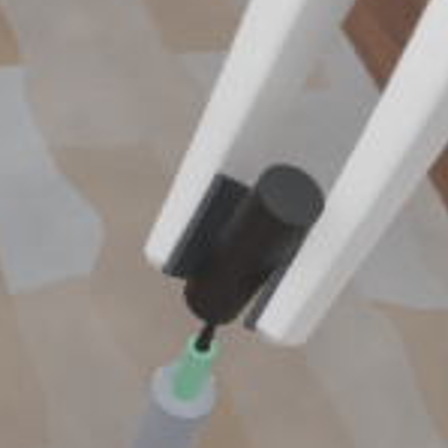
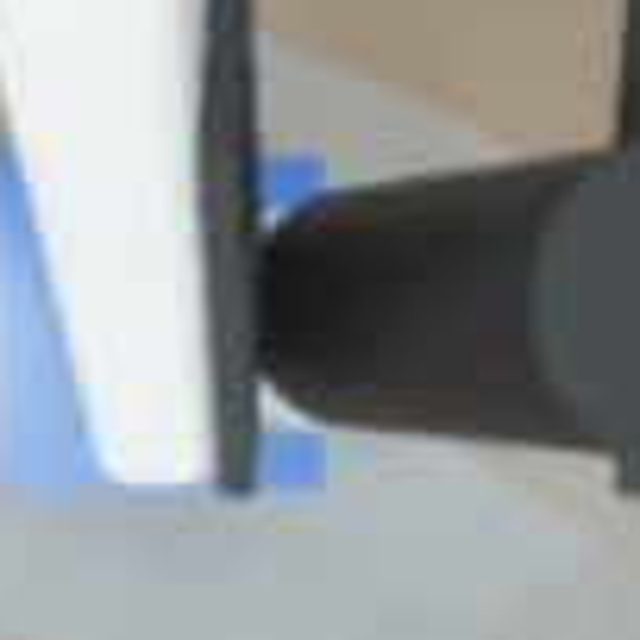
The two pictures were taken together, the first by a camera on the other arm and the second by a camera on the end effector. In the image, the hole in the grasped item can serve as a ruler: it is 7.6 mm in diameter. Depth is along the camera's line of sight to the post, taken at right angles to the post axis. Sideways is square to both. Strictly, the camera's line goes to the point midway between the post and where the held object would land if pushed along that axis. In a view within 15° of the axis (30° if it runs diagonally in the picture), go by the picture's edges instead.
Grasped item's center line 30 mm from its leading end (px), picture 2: [620, 303]

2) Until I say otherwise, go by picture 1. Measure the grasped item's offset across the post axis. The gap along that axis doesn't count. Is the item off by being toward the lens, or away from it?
Away from the lens, 1.0 mm.

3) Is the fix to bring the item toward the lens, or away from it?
Toward the lens, 1.0 mm.
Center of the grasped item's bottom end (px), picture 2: [353, 309]
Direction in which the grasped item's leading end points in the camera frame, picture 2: [-0.34, -0.11, 0.94]
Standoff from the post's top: 0.0034 m

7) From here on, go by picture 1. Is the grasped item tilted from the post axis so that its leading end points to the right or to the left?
Left
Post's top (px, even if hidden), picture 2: [379, 317]
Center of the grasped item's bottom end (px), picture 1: [212, 298]

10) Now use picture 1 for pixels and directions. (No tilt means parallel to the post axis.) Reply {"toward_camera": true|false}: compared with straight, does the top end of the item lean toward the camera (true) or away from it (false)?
{"toward_camera": true}

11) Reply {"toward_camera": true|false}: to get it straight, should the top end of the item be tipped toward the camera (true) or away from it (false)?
{"toward_camera": false}
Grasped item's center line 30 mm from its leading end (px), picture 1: [279, 210]
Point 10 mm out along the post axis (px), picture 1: [227, 284]
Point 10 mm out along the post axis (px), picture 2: [416, 317]
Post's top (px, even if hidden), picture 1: [214, 316]
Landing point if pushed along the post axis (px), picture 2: [342, 309]
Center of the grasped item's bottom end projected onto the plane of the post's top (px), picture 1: [208, 308]

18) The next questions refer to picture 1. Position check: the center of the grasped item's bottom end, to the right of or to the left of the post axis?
Left

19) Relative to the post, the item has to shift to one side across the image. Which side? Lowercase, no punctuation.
right

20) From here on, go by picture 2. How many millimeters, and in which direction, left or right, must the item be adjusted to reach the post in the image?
1.8 mm, right

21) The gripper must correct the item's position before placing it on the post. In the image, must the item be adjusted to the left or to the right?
To the right
